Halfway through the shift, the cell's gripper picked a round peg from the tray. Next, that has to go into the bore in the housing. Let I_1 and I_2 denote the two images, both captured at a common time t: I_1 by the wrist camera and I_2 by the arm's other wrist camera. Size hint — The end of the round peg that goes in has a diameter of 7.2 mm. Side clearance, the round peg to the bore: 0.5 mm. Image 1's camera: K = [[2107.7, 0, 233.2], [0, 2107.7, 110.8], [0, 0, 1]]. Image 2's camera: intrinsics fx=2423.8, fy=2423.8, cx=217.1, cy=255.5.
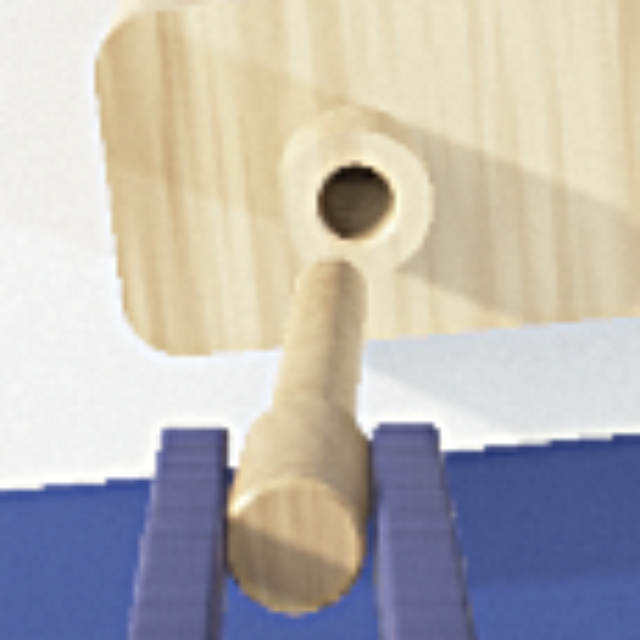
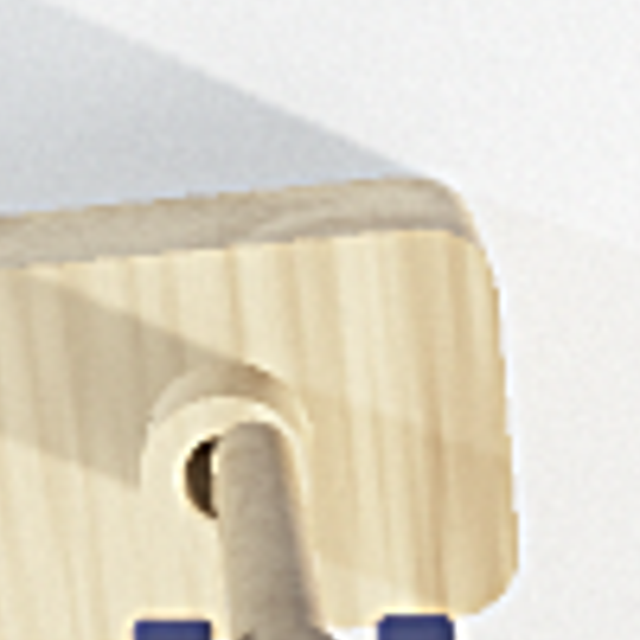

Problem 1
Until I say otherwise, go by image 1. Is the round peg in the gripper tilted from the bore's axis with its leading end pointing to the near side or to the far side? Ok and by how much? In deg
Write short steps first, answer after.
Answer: If it were straight, the round peg would be seen about 18° from end-on
It's seen about 16° from end-on
Its tail end leans 18 - 16 = 2° to the near side, so its leading end points to the far side
Answer: far side, 2°

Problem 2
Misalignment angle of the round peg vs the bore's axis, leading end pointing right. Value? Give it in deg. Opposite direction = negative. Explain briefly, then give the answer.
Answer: Leading end at [331, 293]
50 mm back along its center line: [303, 482]
If it were straight, that would be at [343, 503]
The difference has a component of 38.7 px left
At about 13.51 px/mm, that's 38.7 / 13.51 = 2.9 mm
Its tail end leans asin(2.9 / 50) = 3° that way, so its leading end points right
Answer: 3

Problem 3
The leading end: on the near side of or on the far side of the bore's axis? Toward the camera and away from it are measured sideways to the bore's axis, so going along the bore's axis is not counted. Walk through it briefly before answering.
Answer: Image 1: leading end at [331, 293], bore at [356, 205]
Image 2: leading end at [254, 460], bore at [225, 480]
Let g be the gap along the axis, d the offset away from image 1's camera, and s the offset to the right in image 1
s ≈ -3.2 mm
In image 1 it looks 8.2 mm out along the axis: 0.27 g + 0.96 d + 0.03 s = 8.2
In image 2 it looks -1.8 mm out along the axis: 0.32 g - 0.94 d + 0.15 s = -1.8
Solving: g = 11.6 mm, d = 5.4 mm
Answer: far side
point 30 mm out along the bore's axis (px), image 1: [366, 297]
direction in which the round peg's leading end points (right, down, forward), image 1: [0.09, -0.20, 0.98]
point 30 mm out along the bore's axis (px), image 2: [216, 602]
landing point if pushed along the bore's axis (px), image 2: [255, 420]
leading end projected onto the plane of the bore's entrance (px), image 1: [329, 257]

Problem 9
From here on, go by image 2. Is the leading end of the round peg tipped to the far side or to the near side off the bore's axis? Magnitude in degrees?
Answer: near side, 2°

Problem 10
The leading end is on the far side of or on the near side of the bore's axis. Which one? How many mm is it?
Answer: near side, 5.8 mm

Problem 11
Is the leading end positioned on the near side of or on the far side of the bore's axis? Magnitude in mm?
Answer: near side, 5.8 mm
